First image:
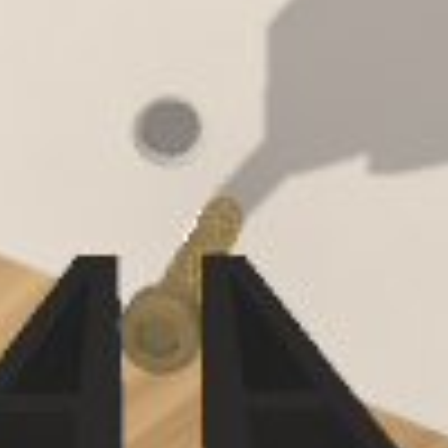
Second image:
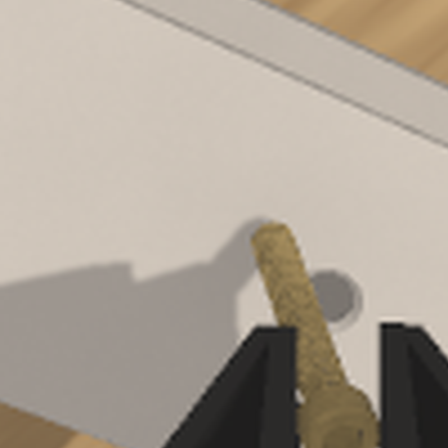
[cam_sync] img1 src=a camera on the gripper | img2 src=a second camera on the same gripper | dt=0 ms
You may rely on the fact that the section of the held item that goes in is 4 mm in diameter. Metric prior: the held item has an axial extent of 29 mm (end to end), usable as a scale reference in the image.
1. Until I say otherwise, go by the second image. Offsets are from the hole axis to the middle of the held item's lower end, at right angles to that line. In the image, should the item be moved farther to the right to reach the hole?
Yes
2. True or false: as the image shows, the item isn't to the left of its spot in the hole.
False
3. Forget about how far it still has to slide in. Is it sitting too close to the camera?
Yes
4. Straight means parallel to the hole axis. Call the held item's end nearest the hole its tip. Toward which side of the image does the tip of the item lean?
Left
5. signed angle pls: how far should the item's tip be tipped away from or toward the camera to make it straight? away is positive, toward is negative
+7°
